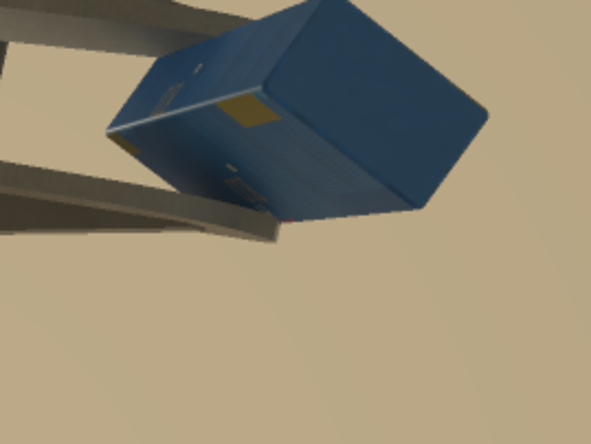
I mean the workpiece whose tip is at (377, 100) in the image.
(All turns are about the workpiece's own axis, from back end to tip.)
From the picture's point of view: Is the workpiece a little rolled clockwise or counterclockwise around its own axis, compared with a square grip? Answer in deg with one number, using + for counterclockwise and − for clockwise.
-24

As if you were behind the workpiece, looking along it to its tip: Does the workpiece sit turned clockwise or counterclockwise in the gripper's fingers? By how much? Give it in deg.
24° counterclockwise

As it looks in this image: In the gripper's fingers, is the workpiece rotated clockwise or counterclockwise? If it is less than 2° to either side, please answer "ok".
clockwise

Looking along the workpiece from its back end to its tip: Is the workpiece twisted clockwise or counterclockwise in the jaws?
counterclockwise
